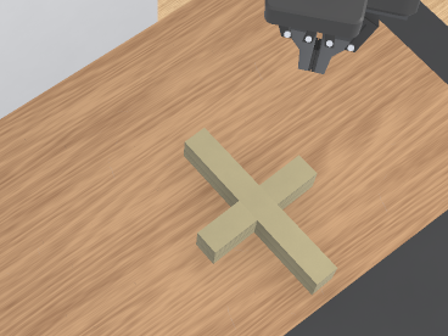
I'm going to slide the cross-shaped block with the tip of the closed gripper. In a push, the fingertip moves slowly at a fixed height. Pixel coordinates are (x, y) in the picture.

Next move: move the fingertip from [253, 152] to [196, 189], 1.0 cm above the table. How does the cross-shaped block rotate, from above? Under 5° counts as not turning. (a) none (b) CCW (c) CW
b

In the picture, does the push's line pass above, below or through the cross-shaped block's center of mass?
Above it
